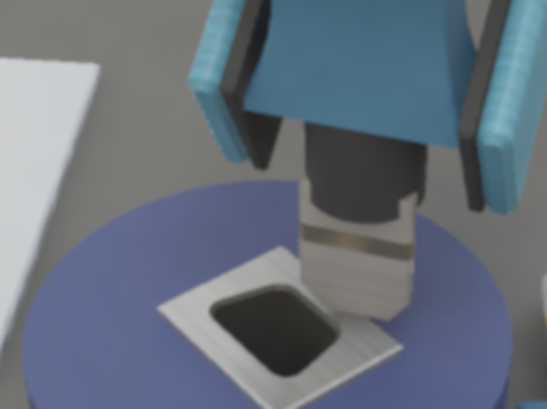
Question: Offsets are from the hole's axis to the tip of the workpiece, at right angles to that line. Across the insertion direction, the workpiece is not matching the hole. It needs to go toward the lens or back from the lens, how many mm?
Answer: Toward the lens, 3.5 mm.
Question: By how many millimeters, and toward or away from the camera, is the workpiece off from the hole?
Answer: 3.5 mm away from the camera.
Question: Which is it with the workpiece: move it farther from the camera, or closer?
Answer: Move it closer to the camera, 3.5 mm.
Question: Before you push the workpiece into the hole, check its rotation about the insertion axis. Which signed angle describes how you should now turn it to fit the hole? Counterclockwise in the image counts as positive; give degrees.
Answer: -34.5°
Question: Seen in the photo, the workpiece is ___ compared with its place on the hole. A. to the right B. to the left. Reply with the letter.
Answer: A
